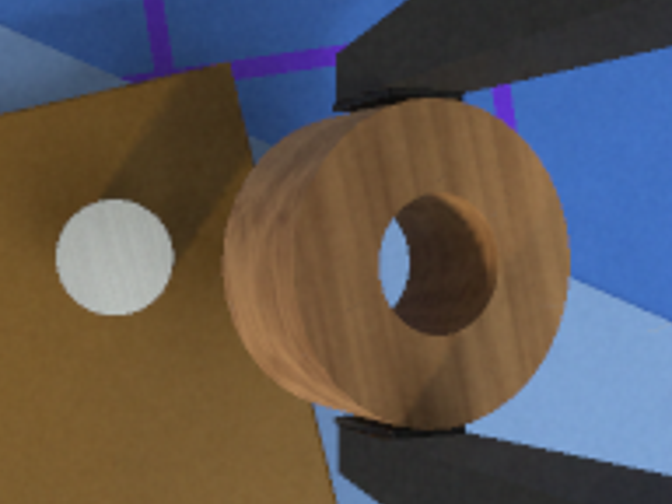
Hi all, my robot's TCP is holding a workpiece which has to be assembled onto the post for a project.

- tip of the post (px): (114, 257)
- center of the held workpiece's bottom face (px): (355, 262)
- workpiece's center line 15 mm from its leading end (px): (416, 263)
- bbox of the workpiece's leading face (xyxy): [222, 116, 474, 407]
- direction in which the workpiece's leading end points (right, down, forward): [-0.44, -0.02, 0.90]
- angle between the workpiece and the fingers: 2 degrees
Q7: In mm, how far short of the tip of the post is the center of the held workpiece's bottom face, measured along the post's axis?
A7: Can't tell exactly when looking along the axis: probably 0 to 11 mm. A look from the side would help.
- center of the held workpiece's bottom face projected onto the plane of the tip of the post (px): (345, 262)
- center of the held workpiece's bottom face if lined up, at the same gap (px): (112, 257)
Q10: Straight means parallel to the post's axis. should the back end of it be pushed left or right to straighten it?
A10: left
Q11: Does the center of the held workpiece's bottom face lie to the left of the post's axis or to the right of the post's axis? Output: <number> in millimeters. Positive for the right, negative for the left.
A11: +33
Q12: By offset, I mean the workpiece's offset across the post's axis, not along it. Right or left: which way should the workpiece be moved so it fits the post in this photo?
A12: left
